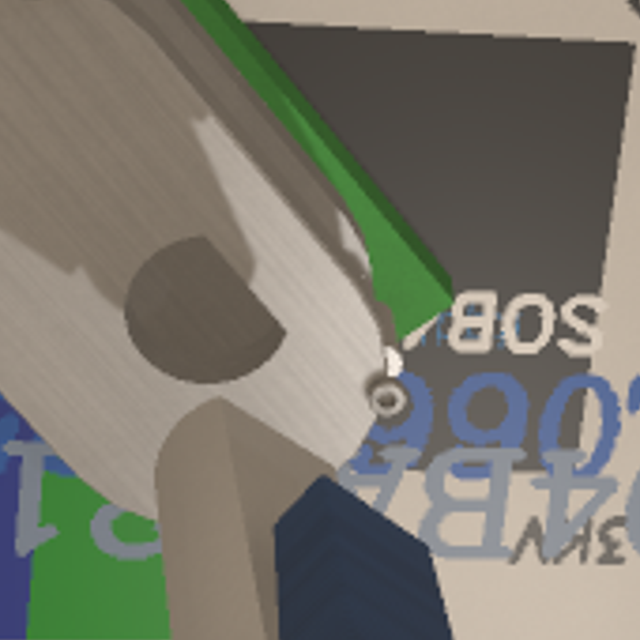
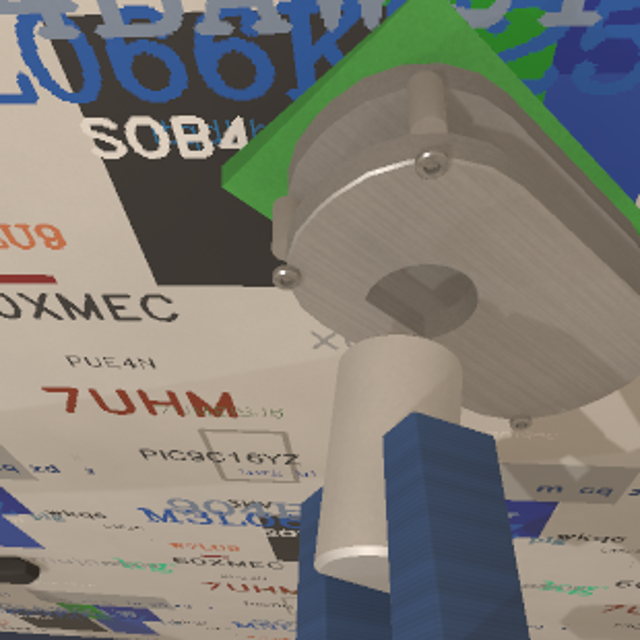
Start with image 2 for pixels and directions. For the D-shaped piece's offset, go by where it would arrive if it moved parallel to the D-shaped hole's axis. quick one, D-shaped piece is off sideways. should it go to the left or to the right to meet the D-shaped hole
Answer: to the right
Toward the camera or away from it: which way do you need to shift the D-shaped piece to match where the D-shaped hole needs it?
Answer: Away
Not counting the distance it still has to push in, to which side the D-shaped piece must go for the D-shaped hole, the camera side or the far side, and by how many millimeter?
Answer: To the far side, 6.5 mm.
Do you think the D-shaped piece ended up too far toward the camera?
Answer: Yes
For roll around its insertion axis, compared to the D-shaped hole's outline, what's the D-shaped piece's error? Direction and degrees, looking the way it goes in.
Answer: Counterclockwise 14.0°
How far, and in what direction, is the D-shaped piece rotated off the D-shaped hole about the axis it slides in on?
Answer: 14.0 degrees counterclockwise
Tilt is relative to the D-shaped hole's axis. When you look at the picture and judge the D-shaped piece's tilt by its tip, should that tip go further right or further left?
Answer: The tip should go further left.
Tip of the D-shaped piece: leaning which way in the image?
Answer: Right
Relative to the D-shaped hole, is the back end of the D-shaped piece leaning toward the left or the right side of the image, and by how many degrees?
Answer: Toward the left side, 6.8 degrees
